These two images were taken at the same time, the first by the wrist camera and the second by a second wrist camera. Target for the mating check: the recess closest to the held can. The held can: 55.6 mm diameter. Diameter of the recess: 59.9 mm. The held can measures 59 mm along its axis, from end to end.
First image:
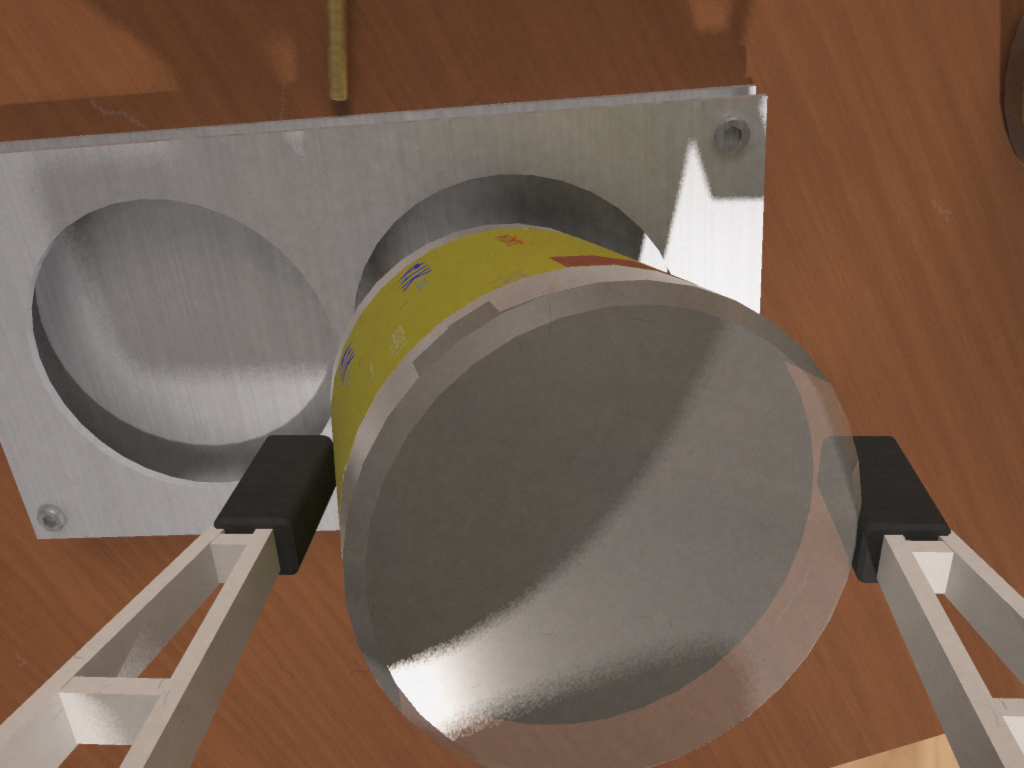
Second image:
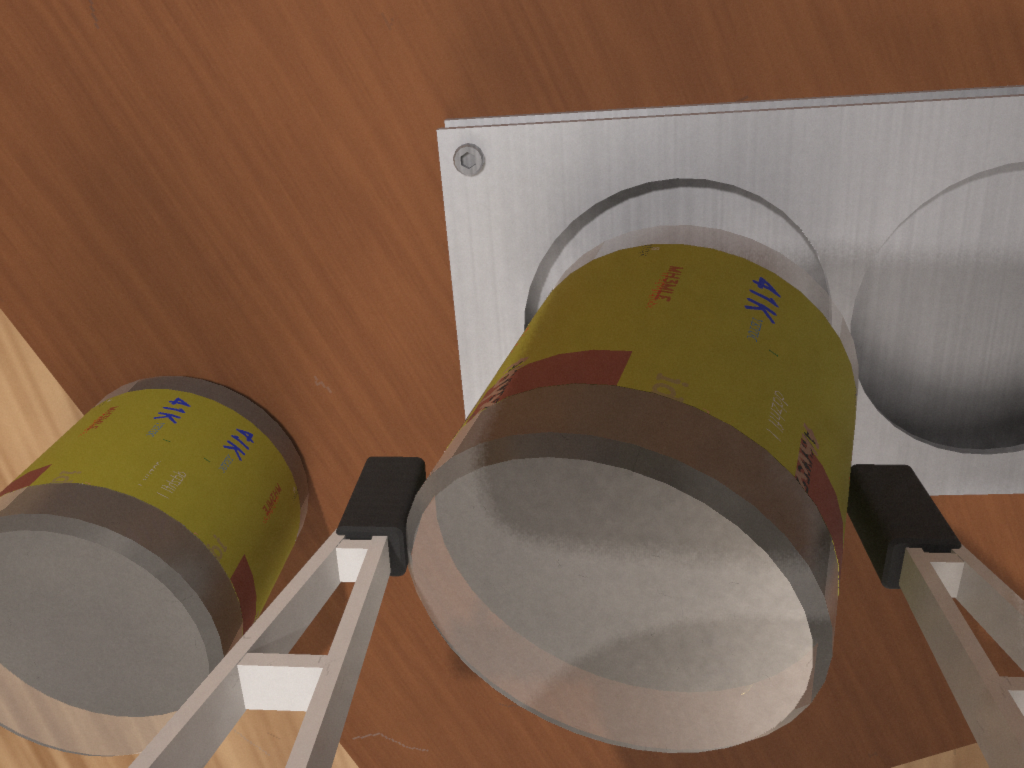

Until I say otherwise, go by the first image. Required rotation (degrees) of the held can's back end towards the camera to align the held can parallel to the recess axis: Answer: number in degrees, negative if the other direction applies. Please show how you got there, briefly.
Leading end at (503, 394)
50 mm back along its center line: (596, 519)
If it were straight, that would be at (468, 596)
The difference has a component of 81.3 px nearer to the camera
At about 7.26 px/mm, that's 81.3 / 7.26 = 11.2 mm
Its back end leans asin(11.2 / 50) = 13° that way, so its leading end points further from the camera
=> -13

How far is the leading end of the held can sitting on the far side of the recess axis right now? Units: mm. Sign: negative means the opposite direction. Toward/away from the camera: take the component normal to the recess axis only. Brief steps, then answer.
The first image: leading end at (503, 394), recess at (516, 337)
The second image: leading end at (690, 365), recess at (675, 330)
Let g be the gap along the axis, d the offset away from the first image's camera, and s the offset to the right in the first image
s ≈ -0.4 mm
In the first image it looks 9.4 mm out along the axis: 0.41 g + 0.91 d = 9.4
In the second image it looks 6.7 mm out along the axis: 0.39 g - 0.82 d - 0.42 s = 6.7
Solving: g = 19.8 mm, d = 1.4 mm
=> 1.4

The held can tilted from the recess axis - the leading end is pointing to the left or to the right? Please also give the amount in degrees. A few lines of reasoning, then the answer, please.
Leading end at (503, 394)
50 mm back along its center line: (596, 519)
If it were straight, that would be at (468, 596)
The difference has a component of 111.7 px to the right
At about 8.96 px/mm, that's 111.7 / 8.96 = 12.5 mm
Its back end leans asin(12.5 / 50) = 14° that way, so its leading end points to the left
=> 14° left
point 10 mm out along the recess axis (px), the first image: (512, 361)
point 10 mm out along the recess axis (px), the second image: (680, 350)
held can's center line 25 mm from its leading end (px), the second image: (659, 452)
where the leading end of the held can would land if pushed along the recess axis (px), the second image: (679, 323)
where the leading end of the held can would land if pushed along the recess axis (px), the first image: (512, 344)

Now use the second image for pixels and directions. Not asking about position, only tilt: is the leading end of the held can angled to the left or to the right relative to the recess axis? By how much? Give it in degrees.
19° right

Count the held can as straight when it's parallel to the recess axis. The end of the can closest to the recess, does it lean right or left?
It leans right.
